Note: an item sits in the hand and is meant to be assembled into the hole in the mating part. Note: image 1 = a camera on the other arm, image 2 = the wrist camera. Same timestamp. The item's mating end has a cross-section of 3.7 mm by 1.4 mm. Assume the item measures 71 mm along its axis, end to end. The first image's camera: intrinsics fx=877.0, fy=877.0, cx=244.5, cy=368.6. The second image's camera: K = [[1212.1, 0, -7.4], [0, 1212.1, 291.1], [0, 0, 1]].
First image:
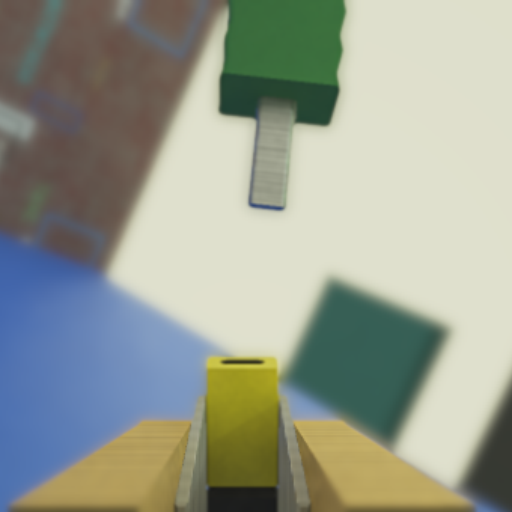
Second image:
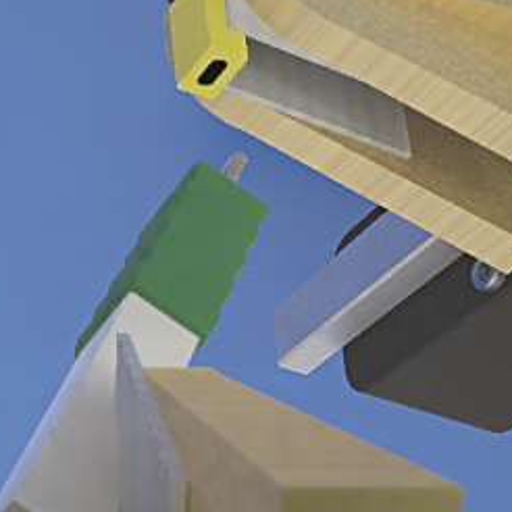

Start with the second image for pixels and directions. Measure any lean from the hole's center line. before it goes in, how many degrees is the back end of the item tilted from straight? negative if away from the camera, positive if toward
+22.7°
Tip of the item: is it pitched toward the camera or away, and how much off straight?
Away, 22.7°
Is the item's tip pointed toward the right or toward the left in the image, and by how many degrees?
Toward the right, 18.6°
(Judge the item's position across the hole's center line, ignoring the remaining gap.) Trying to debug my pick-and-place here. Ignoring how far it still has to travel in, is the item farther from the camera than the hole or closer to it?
Closer
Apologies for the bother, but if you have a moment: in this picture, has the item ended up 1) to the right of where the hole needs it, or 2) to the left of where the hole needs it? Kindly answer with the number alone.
1
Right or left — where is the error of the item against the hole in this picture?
Right
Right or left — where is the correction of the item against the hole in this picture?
Left
